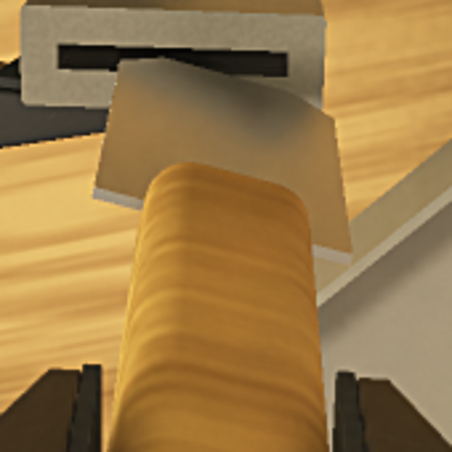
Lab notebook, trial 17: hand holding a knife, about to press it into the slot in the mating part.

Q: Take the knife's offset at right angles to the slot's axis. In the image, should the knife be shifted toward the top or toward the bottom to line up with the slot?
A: Toward the top
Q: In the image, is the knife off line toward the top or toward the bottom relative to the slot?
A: Toward the bottom
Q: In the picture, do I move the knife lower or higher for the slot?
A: Move it higher in the picture.
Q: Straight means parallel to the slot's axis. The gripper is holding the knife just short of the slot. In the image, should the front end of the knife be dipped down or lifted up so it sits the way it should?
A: down
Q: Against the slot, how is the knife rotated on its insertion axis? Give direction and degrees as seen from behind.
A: Clockwise 13°
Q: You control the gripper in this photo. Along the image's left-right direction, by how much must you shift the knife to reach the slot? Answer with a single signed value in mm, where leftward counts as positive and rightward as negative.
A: +6 mm
